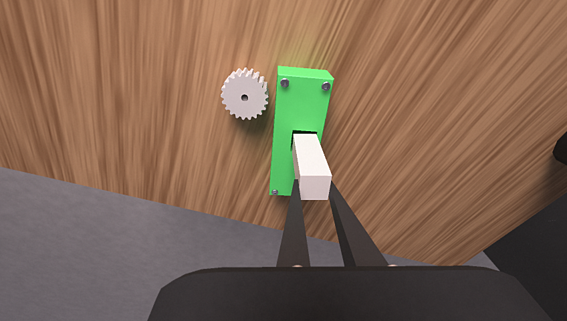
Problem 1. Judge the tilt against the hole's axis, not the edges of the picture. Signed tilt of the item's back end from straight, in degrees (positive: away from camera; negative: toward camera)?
-2.4°
